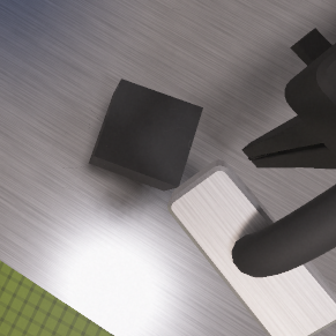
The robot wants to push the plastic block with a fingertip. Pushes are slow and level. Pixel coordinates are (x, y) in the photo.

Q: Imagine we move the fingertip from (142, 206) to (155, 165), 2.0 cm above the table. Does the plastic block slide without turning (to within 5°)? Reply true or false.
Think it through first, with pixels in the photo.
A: In the photo, it goes mostly up.
The center of mass is at (143, 136).
The push's line passes right of the center of mass.
Pushing up, right of the center of mass, turns it counterclockwise.
Answer: false
